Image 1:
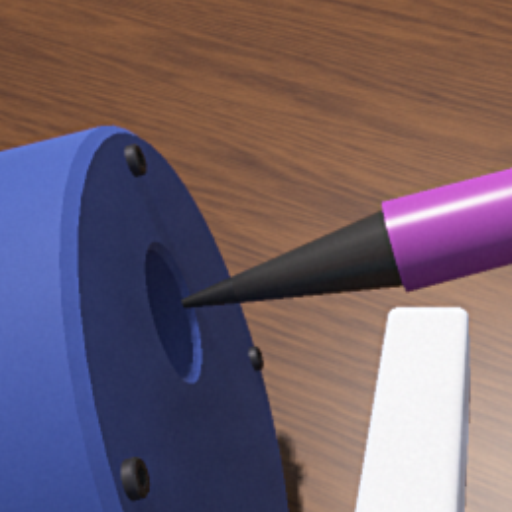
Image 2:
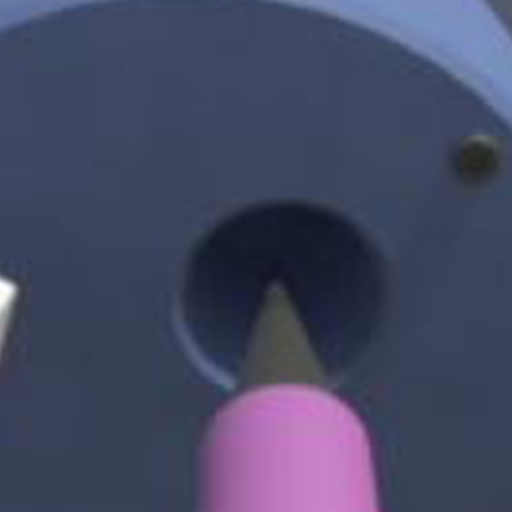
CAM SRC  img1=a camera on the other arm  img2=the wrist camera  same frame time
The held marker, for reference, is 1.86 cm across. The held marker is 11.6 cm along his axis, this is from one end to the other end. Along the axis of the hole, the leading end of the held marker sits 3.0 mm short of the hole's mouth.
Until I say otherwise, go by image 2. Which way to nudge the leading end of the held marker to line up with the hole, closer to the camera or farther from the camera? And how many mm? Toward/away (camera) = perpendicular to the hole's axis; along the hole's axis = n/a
4 mm farther

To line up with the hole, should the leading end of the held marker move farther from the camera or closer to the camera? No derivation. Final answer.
Farther
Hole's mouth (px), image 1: [174, 312]
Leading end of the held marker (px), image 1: [183, 303]
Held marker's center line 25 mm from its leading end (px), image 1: [309, 270]
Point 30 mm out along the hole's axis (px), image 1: [322, 272]
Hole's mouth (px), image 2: [283, 303]
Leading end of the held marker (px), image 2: [274, 289]
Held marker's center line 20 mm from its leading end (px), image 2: [279, 363]
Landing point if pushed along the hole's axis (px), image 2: [274, 278]
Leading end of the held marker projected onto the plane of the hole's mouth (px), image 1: [168, 307]

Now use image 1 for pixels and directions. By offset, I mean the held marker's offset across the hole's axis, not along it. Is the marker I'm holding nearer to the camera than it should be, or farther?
It's nearer than it should be.
